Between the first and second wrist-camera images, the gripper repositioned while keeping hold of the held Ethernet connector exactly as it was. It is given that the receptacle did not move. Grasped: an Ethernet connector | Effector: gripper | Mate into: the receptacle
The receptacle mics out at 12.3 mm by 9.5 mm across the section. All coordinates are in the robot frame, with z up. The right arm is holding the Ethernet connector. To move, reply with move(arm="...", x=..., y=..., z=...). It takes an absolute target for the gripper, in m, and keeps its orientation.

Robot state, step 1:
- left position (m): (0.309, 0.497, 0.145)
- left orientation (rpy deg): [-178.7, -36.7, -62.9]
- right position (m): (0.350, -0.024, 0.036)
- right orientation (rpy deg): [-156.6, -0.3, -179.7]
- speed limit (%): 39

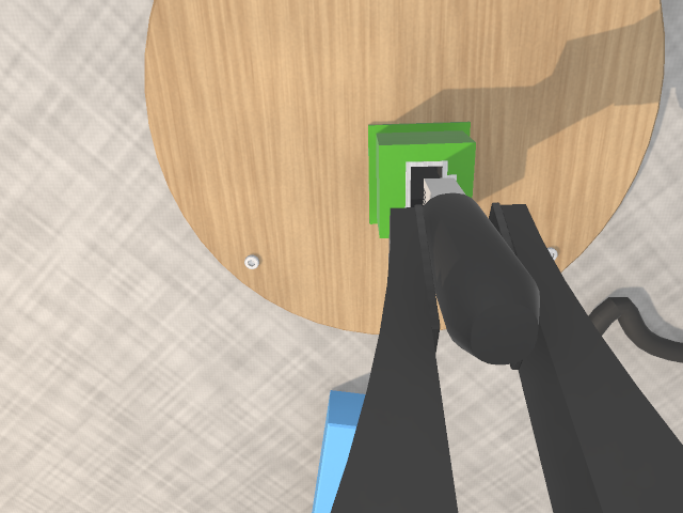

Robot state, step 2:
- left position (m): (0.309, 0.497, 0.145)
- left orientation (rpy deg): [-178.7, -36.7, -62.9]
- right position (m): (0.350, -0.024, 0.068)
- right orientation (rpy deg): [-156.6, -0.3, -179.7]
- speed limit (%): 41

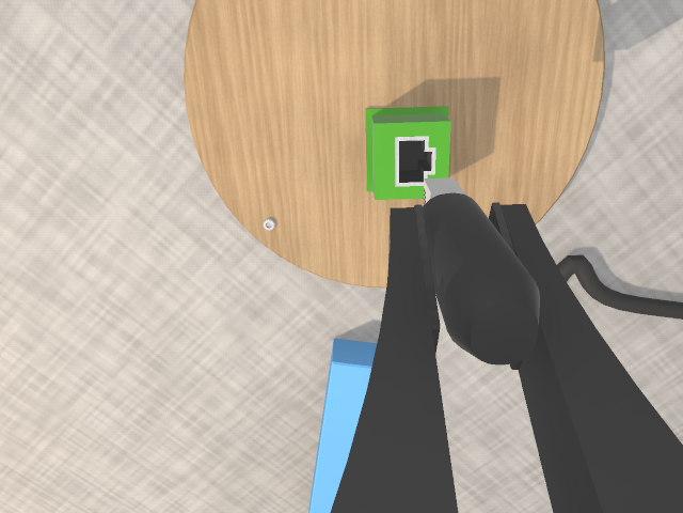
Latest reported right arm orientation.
[-156.6, -0.3, -179.7]
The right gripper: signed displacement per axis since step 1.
(0.000, 0.000, 0.032)
